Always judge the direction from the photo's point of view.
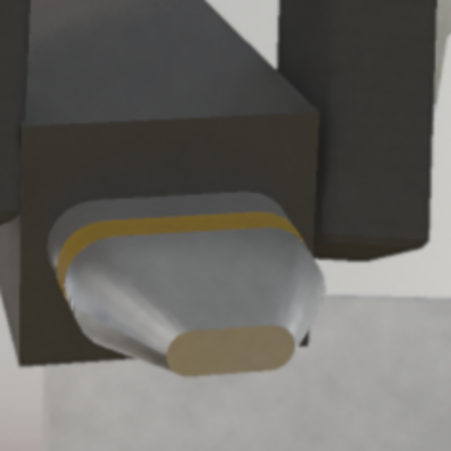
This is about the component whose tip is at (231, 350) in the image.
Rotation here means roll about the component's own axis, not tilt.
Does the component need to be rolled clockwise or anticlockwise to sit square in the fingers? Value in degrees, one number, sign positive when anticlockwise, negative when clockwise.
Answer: -8

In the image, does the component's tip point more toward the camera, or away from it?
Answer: Toward

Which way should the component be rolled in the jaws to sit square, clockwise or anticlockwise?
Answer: Clockwise
